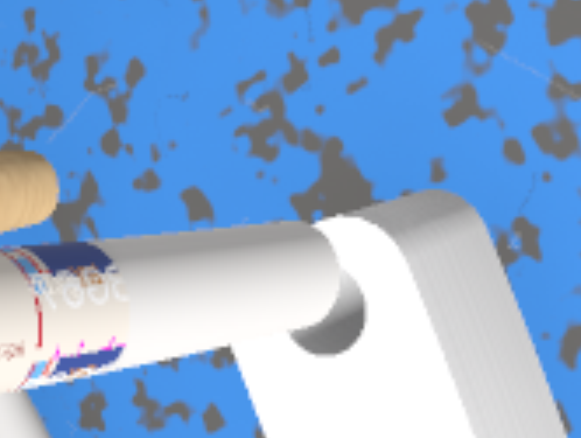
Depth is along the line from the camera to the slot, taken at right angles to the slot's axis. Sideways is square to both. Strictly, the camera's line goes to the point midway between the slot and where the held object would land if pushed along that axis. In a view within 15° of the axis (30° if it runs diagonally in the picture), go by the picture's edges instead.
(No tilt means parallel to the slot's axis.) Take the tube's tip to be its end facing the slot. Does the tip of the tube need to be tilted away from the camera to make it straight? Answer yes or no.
yes

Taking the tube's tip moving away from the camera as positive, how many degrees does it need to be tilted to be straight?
6°

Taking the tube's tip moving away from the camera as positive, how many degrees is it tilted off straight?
-6°

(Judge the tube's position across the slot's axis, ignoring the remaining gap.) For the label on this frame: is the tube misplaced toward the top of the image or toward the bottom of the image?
Top

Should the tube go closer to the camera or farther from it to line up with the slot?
Farther

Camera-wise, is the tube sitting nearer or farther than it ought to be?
nearer

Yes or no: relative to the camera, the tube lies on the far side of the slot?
No

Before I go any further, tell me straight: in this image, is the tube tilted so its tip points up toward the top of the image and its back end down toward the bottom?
No

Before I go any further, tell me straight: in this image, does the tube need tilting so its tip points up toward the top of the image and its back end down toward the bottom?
Yes
